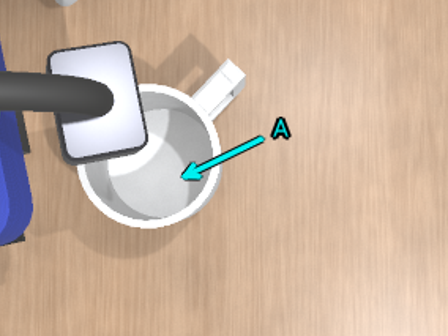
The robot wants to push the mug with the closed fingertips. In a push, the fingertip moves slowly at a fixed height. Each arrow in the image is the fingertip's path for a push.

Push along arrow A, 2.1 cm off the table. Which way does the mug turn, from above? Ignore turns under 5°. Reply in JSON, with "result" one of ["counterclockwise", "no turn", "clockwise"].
{"result": "clockwise"}
